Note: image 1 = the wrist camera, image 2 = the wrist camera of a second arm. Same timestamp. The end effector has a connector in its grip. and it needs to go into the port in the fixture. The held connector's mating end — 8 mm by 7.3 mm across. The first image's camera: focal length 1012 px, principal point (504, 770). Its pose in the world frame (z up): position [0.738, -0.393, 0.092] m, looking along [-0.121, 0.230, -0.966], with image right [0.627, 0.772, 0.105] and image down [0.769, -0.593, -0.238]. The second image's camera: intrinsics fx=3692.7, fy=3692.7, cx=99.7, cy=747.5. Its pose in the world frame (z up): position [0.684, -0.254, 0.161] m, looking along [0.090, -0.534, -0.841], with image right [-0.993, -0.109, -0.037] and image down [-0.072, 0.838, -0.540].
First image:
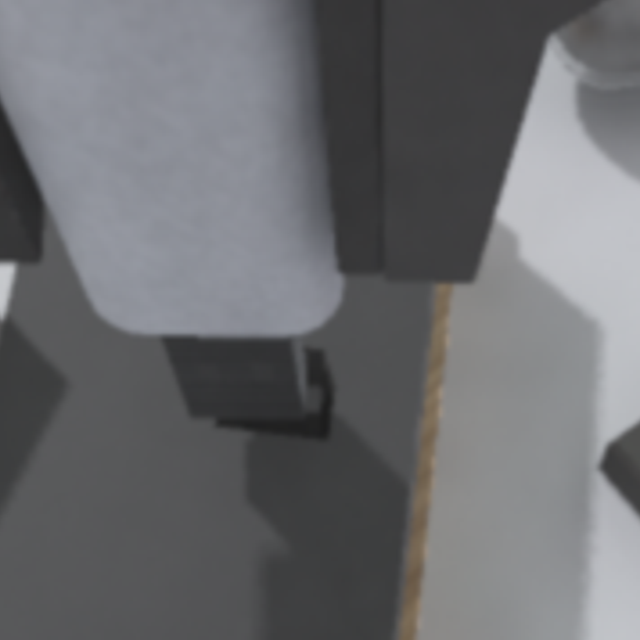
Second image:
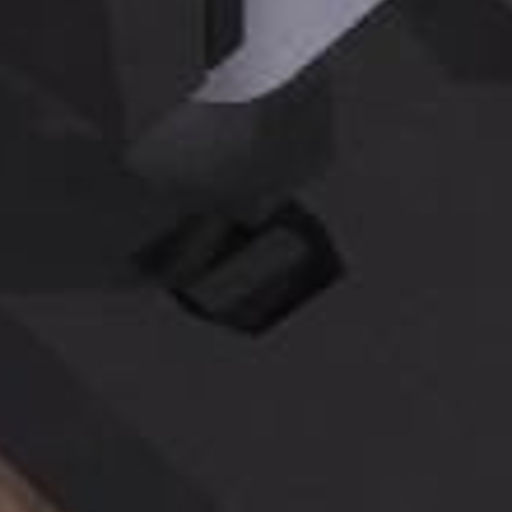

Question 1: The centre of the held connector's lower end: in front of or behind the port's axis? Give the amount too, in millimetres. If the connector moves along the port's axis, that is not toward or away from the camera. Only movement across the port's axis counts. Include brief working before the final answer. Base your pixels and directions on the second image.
The second image: lower end at (237, 159), port at (247, 259)
The first image: lower end at (249, 376), port at (278, 388)
Let g be the gap along the axis, d the offset away from the second image's camera, and s the offset to the right in the second image
s ≈ -0.5 mm
In the second image it looks 4.8 mm out along the axis: 0.65 g + 0.76 d = 4.8
In the first image it looks 1.1 mm out along the axis: 0.57 g - 0.44 d + 0.7 s = 1.1
Solving: g = 4.5 mm, d = 2.5 mm
=> 2.5 mm behind
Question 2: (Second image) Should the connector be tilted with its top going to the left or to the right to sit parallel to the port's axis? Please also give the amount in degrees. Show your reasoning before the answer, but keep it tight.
Lower end at (237, 159)
10 mm back along its center line: (238, 10)
If it were straight, that would be at (235, 12)
The difference has a component of 2.6 px to the right
At about 21.81 px/mm, that's 2.6 / 21.81 = 0.1 mm
Its top leans asin(0.1 / 10) = 1° that way, so its lower end points to the left
=> 1 degree left
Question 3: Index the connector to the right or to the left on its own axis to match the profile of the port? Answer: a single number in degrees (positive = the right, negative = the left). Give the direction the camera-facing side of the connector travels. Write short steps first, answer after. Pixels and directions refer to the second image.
Across its lower end, its midline runs from (180, 122) to (294, 197)
Matched to the port, that would run from (187, 117) to (287, 202)
So it's rolled about 7° to the right
=> -7
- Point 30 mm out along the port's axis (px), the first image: (209, 14)
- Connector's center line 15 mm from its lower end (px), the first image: (209, 216)
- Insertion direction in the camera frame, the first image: [-0.11, 0.24, 0.97]
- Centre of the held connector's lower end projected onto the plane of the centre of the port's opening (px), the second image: (237, 219)
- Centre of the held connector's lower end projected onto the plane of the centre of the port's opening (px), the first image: (257, 411)
